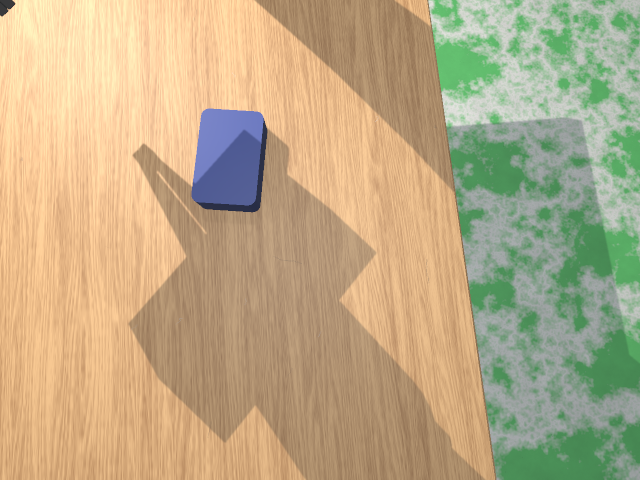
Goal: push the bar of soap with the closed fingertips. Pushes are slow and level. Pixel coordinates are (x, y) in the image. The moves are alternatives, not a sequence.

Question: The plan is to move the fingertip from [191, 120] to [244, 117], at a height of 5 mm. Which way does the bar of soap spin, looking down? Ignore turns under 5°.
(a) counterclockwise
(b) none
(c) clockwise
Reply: c

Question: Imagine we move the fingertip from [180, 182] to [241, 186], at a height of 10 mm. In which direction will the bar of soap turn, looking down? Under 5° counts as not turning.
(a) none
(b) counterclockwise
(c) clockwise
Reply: b

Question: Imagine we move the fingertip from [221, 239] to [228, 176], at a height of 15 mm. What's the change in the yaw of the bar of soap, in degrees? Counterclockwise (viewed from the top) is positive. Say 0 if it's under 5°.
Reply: 0

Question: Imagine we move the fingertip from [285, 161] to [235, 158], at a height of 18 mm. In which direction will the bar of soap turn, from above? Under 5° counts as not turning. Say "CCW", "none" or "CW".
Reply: none

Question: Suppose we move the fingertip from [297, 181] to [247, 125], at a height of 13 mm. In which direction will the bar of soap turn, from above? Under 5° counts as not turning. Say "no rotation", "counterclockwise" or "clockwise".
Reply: counterclockwise

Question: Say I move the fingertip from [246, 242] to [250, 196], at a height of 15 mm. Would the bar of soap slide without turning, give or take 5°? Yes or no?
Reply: No

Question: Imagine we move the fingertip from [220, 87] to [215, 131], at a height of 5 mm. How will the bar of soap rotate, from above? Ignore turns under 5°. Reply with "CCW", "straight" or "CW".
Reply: CCW

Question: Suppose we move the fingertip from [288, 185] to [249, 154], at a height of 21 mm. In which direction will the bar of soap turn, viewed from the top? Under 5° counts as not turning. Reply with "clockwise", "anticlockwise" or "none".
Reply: anticlockwise

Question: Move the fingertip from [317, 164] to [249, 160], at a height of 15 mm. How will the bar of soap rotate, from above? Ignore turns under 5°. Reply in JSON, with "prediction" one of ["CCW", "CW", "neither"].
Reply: {"prediction": "neither"}

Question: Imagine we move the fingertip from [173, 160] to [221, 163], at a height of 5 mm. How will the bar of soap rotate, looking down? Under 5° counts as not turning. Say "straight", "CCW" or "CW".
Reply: straight

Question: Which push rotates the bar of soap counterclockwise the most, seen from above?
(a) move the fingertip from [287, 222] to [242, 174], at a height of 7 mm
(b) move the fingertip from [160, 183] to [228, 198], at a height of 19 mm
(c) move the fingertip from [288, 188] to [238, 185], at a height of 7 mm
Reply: (b)
